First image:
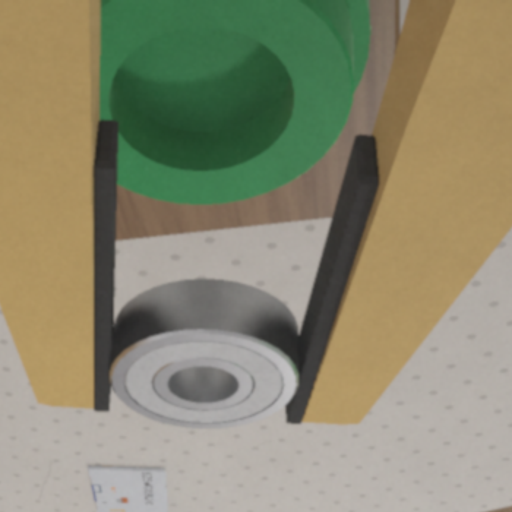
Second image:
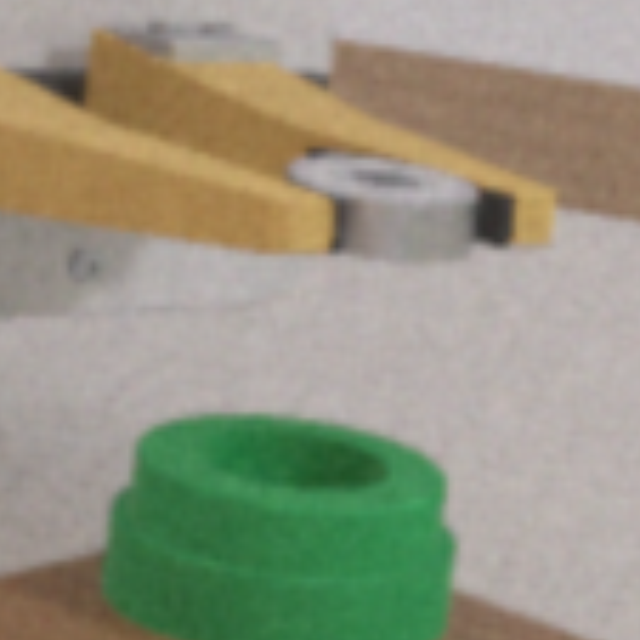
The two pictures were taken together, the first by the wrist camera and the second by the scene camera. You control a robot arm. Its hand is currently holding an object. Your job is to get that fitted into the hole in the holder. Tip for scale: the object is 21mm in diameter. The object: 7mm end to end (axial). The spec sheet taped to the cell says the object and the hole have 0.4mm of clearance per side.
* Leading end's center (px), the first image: [205, 335]
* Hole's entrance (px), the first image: [200, 105]
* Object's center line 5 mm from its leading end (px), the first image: [203, 372]
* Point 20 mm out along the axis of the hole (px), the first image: [194, 241]
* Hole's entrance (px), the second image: [292, 459]
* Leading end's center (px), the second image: [375, 238]
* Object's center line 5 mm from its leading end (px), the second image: [381, 193]
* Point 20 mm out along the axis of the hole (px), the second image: [314, 286]
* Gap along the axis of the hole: 27.3 mm
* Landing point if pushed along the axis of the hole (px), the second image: [344, 477]
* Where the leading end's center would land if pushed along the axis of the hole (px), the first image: [212, 150]

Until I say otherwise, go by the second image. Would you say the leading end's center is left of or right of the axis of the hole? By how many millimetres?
6.0 mm right

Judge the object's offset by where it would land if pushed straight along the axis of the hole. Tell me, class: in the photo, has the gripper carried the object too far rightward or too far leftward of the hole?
It has carried it too far rightward.

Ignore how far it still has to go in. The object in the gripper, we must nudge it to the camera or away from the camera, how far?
Away from the camera, 4.4 mm.
